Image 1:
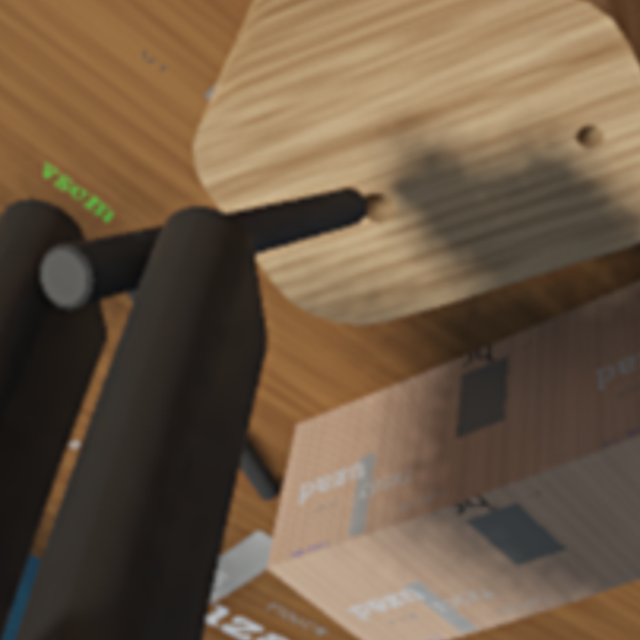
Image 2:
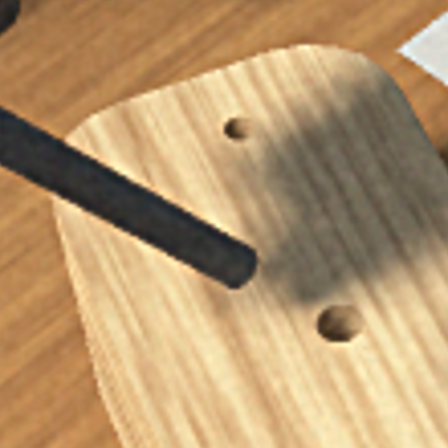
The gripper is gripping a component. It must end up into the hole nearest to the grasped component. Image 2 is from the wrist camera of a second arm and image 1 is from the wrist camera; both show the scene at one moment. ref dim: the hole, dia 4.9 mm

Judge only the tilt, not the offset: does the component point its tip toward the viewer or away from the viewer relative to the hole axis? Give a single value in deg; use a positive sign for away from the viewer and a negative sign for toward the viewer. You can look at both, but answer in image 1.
30
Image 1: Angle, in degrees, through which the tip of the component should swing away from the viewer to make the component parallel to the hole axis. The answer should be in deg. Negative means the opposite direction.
-30
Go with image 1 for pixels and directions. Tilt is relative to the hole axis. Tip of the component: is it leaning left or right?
Right.
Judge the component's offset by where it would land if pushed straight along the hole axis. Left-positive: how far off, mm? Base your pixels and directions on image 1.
3.2 mm
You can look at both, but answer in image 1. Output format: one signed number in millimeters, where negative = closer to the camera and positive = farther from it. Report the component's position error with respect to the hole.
-8.2
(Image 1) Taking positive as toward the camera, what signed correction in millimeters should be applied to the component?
-8.2 mm
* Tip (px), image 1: (350, 206)
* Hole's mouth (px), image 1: (377, 207)
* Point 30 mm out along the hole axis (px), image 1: (342, 384)
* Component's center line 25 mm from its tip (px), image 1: (258, 229)
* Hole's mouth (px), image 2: (339, 323)
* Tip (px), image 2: (241, 268)
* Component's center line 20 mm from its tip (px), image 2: (102, 191)
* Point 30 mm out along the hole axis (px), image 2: (315, 126)
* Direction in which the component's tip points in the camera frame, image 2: [0.55, 0.33, 0.76]
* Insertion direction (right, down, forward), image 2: [0.02, 0.60, 0.80]
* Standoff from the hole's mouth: 10.6 mm
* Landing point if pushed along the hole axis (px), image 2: (252, 333)
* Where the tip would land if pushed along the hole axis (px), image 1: (363, 151)
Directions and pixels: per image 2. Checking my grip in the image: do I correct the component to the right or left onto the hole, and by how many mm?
Right, 8.8 mm
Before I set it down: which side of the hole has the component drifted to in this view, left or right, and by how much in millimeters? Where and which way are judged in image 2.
Left, 8.8 millimeters
